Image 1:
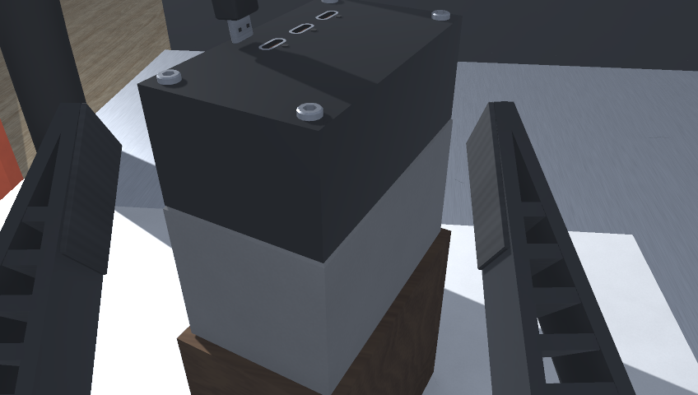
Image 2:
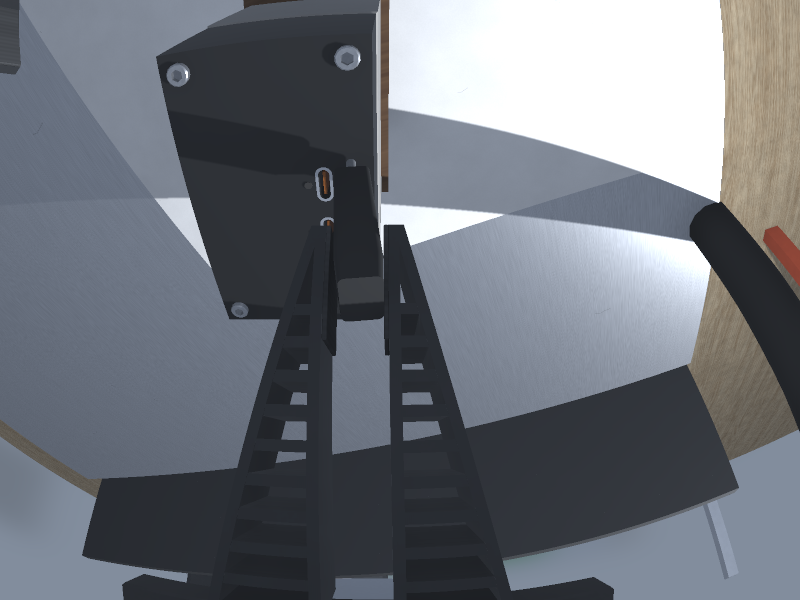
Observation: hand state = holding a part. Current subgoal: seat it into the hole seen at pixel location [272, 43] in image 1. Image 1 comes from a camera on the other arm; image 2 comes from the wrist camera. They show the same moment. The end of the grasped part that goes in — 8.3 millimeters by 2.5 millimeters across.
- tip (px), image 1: (243, 38)
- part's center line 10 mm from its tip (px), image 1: (235, 3)
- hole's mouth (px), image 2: (324, 184)
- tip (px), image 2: (351, 173)
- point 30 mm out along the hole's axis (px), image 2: (308, 256)
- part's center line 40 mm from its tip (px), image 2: (359, 269)
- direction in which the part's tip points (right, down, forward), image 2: [-0.13, -0.66, 0.74]
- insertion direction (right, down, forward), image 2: [-0.03, -0.70, 0.72]
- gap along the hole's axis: 1.5 mm
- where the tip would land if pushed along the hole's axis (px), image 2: (351, 170)
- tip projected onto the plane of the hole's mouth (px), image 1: (243, 43)
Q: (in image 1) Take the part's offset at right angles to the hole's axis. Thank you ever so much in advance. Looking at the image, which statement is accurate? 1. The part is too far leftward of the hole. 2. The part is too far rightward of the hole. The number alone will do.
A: 1
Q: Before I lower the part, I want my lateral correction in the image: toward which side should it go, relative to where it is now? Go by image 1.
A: The right.
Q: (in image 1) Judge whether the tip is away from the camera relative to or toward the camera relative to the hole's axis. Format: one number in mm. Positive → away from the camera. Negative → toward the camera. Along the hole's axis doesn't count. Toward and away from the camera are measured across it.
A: 1.4
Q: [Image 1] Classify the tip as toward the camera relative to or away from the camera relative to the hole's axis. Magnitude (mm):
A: away, 1.4 mm
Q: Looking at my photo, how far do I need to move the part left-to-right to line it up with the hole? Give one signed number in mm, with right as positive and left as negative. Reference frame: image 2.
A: -6.3 mm
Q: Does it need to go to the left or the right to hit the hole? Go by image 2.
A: left
